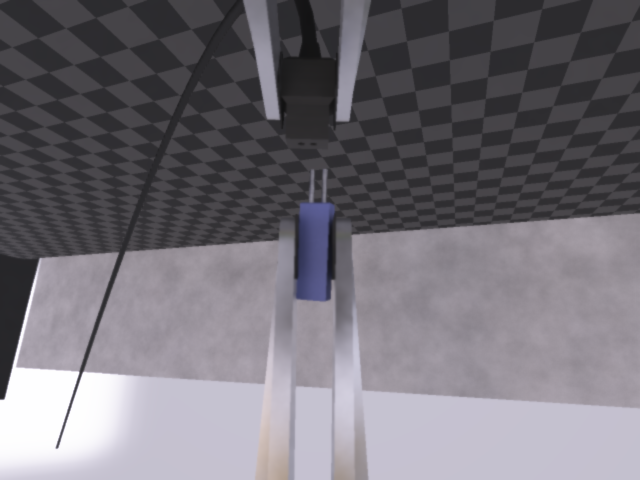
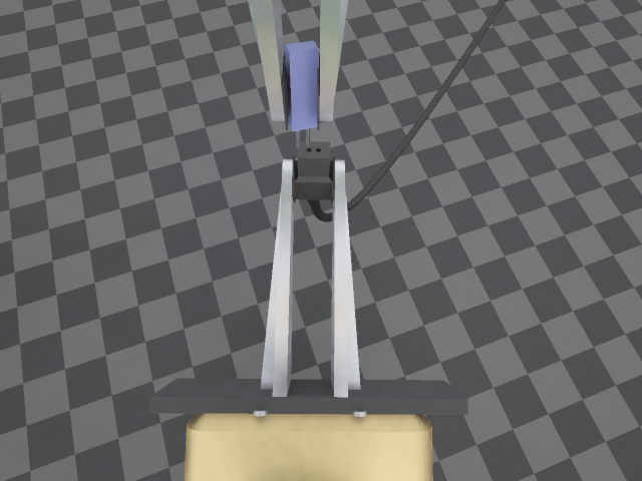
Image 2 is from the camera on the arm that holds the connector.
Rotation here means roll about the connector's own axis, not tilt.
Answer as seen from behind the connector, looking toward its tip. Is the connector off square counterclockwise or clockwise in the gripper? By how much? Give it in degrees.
counterclockwise, 18°

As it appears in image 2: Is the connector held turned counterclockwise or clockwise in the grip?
counterclockwise

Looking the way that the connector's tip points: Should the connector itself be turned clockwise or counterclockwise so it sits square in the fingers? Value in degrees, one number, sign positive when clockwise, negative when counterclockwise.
18
